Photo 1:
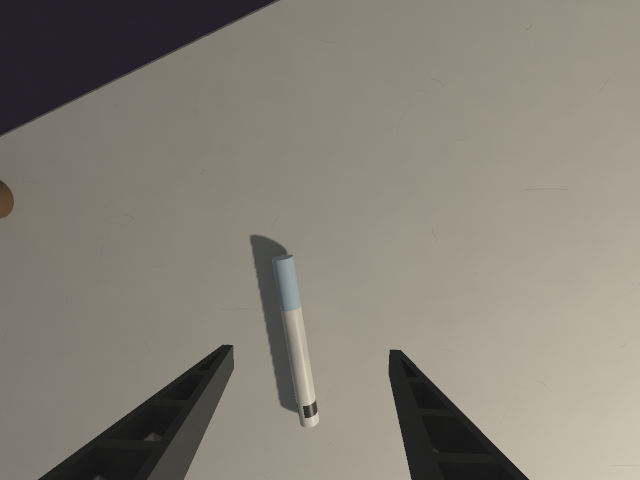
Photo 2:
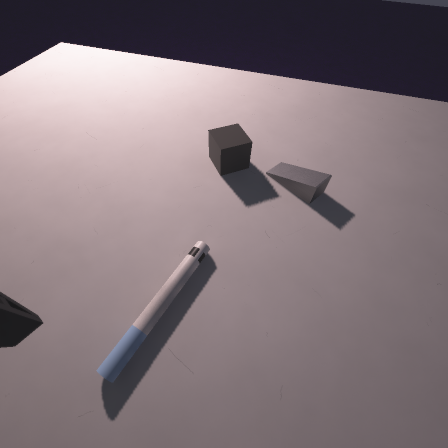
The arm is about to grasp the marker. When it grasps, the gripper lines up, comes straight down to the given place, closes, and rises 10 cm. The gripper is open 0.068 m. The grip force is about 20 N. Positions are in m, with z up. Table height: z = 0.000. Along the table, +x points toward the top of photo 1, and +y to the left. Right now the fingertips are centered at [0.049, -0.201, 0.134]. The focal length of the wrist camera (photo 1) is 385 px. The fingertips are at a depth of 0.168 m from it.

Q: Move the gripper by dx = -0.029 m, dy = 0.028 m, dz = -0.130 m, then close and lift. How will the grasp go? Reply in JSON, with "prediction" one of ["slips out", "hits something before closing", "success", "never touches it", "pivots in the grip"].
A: {"prediction": "success"}
